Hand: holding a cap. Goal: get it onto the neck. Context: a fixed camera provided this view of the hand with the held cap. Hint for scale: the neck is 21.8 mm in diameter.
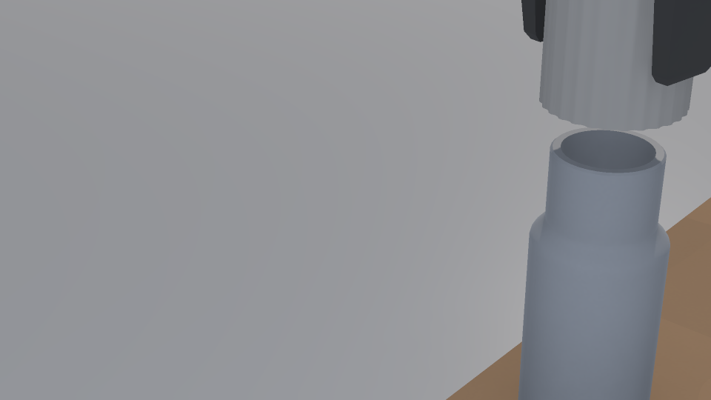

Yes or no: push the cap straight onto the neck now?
Yes. It's lined up and straight, so guide it straight on.
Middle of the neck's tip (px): (608,148)
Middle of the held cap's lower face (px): (613,101)
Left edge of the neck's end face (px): (552,144)
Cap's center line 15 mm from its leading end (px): (620,24)
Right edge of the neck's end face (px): (664,153)
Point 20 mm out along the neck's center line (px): (617,49)
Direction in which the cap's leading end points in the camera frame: [0.01, 0.89, 0.45]

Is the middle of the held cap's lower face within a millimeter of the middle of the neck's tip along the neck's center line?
No
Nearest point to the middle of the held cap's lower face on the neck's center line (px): (612,102)
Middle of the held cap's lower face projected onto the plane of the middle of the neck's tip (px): (608,148)
